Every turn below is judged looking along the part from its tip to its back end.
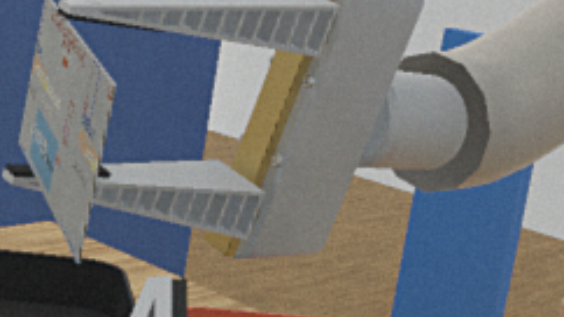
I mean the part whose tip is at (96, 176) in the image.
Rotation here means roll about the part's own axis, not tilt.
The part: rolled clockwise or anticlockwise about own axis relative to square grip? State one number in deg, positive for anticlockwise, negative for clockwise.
7.9
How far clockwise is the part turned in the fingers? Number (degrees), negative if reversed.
-7.9
